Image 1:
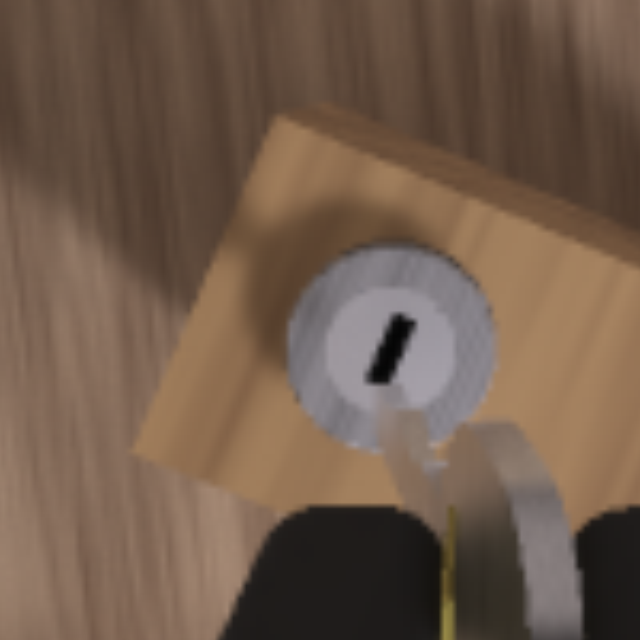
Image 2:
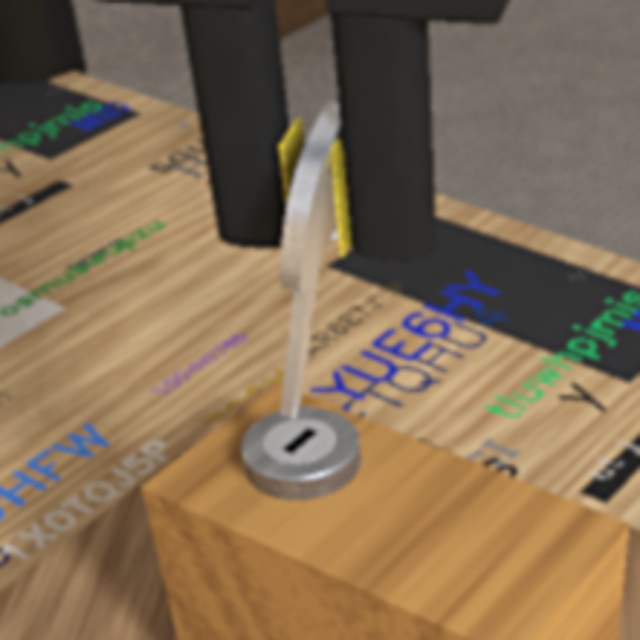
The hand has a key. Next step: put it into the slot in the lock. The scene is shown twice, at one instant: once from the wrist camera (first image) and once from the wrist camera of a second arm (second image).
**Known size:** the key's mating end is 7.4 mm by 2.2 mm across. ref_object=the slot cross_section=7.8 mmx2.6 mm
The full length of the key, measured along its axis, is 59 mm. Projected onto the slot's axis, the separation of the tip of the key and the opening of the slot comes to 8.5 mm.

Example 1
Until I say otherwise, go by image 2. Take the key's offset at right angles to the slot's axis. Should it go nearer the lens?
No
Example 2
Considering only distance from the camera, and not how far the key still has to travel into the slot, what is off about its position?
It is too close to the camera
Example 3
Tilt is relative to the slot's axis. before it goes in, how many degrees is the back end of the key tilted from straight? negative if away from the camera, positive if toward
+11°
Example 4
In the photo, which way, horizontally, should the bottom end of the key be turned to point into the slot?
Right
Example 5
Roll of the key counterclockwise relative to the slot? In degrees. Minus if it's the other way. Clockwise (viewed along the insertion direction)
22
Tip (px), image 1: (384, 395)
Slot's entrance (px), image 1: (390, 350)
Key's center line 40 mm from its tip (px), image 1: (478, 586)
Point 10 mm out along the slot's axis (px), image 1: (384, 371)
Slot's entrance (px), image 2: (300, 440)
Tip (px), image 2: (290, 411)
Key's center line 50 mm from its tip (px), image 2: (319, 180)
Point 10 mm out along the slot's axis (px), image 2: (294, 396)
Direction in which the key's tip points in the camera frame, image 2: [-0.18, 0.58, 0.79]
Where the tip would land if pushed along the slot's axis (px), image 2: (295, 449)
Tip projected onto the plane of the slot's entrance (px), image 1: (390, 376)
